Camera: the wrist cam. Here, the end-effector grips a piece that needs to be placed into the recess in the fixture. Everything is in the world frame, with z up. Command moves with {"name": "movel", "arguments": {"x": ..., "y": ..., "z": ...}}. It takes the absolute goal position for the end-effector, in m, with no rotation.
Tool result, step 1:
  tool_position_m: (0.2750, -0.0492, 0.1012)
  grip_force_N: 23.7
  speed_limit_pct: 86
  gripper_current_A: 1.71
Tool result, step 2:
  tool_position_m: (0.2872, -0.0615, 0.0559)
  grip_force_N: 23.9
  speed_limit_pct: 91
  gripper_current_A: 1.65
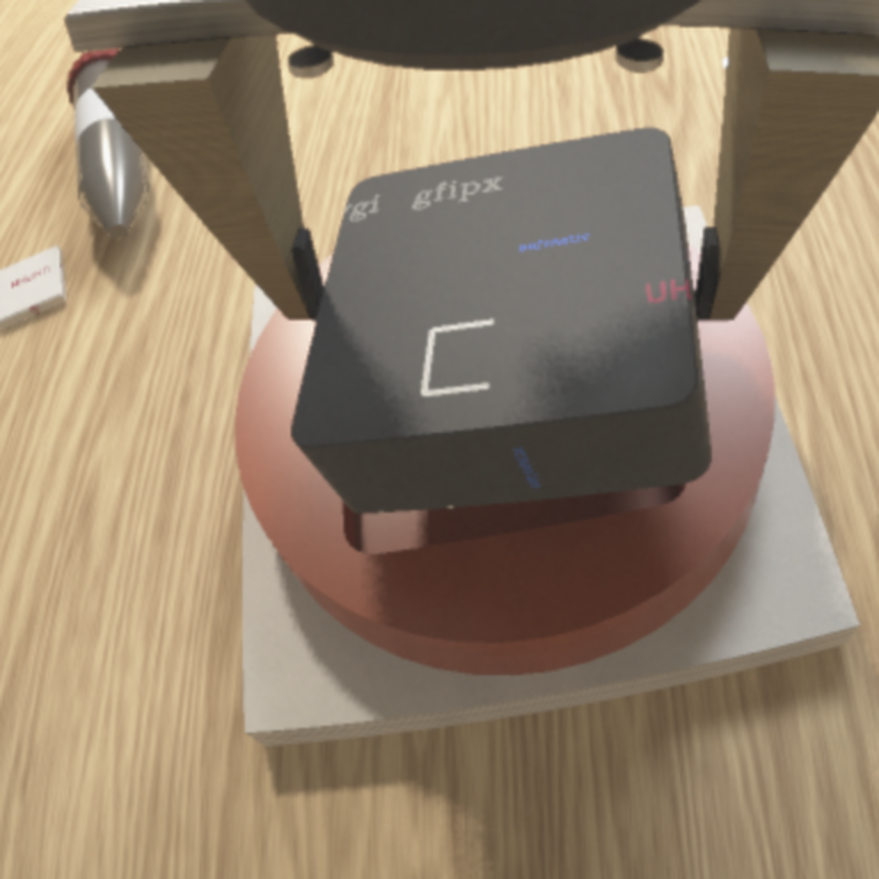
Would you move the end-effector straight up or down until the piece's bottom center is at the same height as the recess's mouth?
{"name": "movel", "arguments": {"x": 0.2872, "y": -0.0615, "z": 0.0386}}
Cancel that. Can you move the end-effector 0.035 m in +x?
{"name": "movel", "arguments": {"x": 0.3222, "y": -0.0615, "z": 0.0559}}
